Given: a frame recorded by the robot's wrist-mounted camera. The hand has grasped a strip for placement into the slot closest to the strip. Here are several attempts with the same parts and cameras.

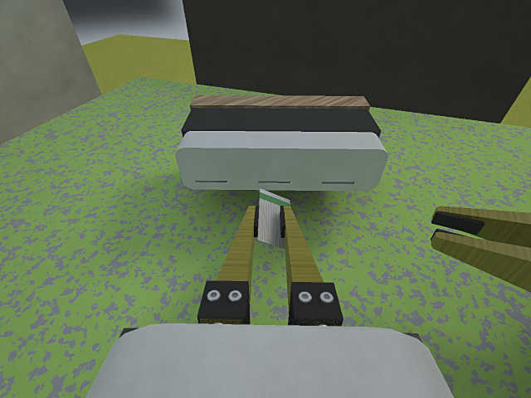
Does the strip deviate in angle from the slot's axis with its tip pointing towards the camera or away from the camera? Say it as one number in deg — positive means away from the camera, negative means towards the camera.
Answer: 0
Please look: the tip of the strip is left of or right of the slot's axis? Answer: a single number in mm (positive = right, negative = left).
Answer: 0
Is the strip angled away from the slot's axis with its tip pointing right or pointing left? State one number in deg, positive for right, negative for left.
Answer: 0

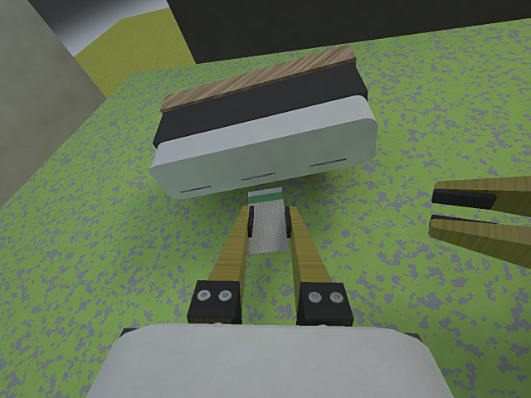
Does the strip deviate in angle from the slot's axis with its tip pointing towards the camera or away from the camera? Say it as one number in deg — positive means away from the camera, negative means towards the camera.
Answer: -7
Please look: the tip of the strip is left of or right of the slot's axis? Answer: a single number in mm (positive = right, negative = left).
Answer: 4
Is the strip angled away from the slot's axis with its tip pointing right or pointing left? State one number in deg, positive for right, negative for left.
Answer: -2
